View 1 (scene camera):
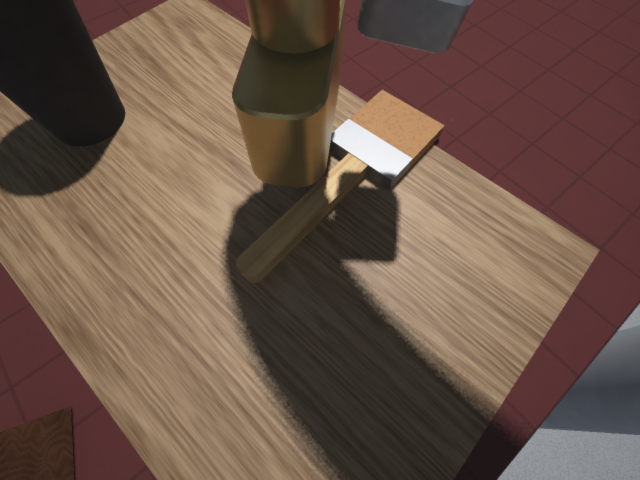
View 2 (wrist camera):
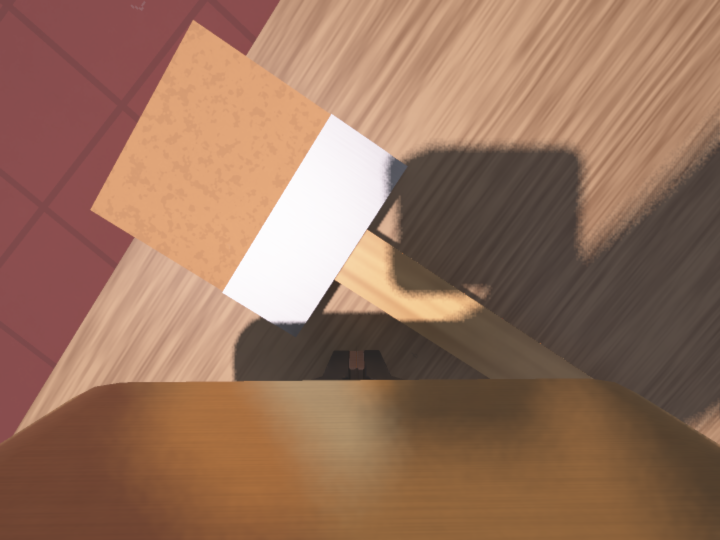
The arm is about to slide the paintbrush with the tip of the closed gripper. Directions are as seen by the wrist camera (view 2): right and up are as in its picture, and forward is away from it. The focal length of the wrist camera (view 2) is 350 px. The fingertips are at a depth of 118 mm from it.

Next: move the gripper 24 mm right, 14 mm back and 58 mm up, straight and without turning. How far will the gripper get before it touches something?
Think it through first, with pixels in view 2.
Path of the gripper's tip: (356, 373) to (437, 194)
Height above the table: 5 mm to 11 mm
After 13 mm, a finger hits the paintbrush at (405, 328).
Answer: About 13 mm
